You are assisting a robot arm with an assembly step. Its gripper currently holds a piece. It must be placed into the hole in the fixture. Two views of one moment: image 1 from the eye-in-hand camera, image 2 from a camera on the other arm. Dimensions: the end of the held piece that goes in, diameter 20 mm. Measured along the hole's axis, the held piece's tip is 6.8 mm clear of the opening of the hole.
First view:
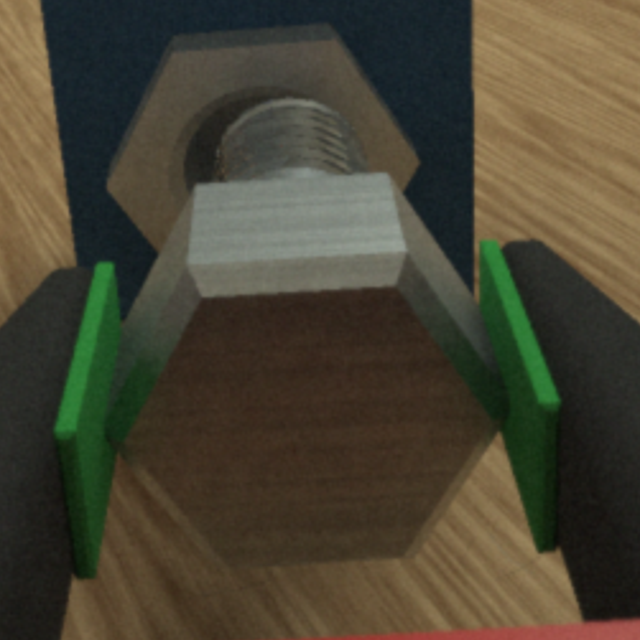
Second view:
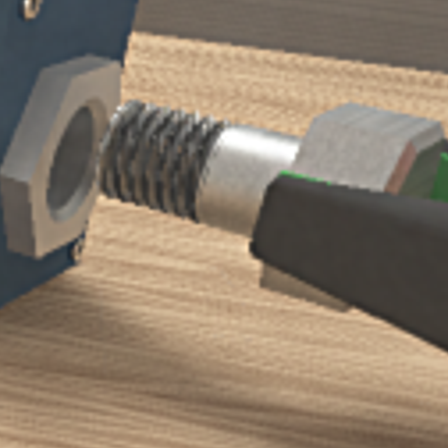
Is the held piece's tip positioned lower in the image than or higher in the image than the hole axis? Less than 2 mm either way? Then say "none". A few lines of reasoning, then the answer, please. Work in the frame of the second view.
Leading end at (118, 148), hole at (77, 162)
Gap along the axis ≈ 6.8 mm
Pushed straight in, it lands at (89, 140)
Its miss has a component of 23.9 px toward the top of the picture
Scale that way ≈ 5.23 px/mm
Offset = 23.9 / 5.23 = 4.6 mm
Answer: Higher
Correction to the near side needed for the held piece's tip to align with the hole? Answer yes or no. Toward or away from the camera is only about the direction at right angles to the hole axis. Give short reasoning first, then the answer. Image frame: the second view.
The second view: leading end at (118, 148), hole at (77, 162)
The first view: leading end at (290, 167), hole at (263, 175)
Let g be the gap along the axis, d the offset away from the second view's camera, and s the offset downward in the second view
s ≈ -4.6 mm
In the second view it looks 7.1 mm out along the axis: 0.92 g + 0.39 d = 7.1
In the first view it looks 3.6 mm across the axis (right is positive): 0.95 d - 0.32 s = 3.6
Solving: g = 6.8 mm, d = 2.2 mm
Answer: Yes
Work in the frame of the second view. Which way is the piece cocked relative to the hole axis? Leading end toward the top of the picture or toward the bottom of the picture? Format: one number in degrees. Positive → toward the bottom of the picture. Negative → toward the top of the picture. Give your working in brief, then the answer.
Leading end at (118, 148)
30 mm back along its center line: (256, 183)
If it were straight, that would be at (258, 184)
The difference has a component of 0.2 px toward the top of the picture
At about 5.7 px/mm, that's 0.2 / 5.7 = 0.0 mm
Its back end leans asin(0.0 / 30) = 0° that way
Answer: 0
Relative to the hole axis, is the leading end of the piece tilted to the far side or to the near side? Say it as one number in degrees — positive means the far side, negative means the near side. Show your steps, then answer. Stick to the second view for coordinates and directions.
If it were straight, the piece would be seen about 69° from end-on
It's seen about 66° from end-on
Its back end leans 69 - 66 = 3° to the near side, so its leading end points to the far side
Answer: 3
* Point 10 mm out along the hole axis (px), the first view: (267, 207)
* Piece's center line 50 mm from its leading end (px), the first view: (304, 381)
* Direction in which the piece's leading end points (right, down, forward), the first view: [-0.01, -0.37, 0.93]
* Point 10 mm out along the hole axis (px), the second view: (121, 173)
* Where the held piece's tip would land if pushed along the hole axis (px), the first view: (287, 147)
